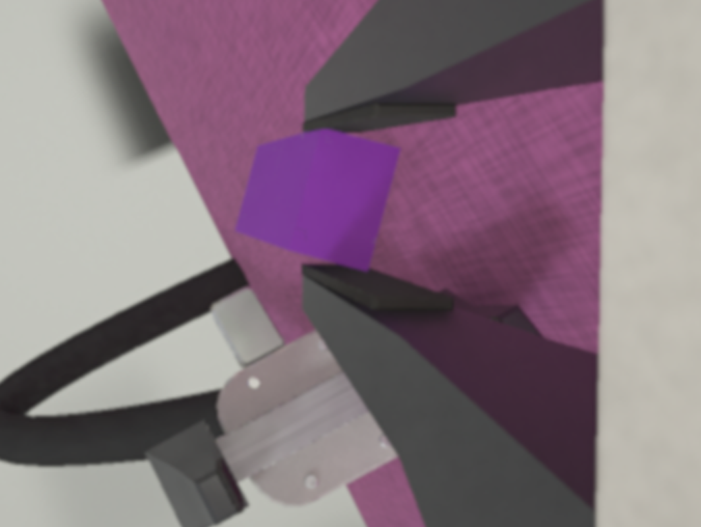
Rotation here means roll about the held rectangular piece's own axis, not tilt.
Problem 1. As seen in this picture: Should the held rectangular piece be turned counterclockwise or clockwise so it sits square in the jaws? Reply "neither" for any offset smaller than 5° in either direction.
Counterclockwise
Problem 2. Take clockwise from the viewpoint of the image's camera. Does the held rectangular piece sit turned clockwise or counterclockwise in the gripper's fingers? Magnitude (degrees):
14° clockwise
